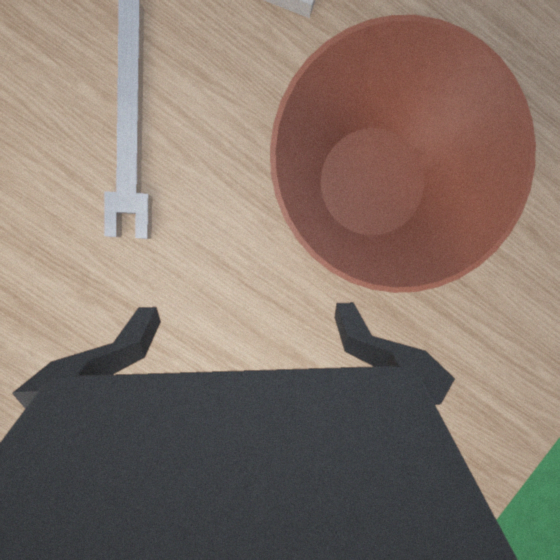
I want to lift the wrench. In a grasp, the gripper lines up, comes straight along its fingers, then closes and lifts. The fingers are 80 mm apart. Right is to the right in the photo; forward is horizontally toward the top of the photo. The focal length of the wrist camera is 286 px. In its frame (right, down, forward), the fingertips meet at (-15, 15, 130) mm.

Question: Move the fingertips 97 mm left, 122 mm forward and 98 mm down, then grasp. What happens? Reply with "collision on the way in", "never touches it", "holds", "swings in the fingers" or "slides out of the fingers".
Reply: holds

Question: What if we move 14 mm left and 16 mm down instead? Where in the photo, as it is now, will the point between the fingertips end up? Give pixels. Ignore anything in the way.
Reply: (222, 306)

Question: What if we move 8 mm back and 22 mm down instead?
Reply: (251, 319)
